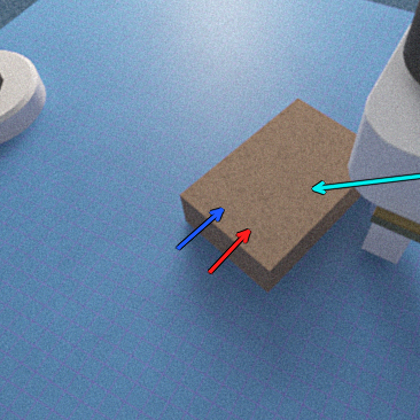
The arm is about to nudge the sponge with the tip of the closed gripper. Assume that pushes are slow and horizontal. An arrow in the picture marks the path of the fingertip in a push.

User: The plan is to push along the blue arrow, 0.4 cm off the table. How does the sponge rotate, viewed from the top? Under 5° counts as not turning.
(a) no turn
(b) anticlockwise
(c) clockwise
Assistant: c
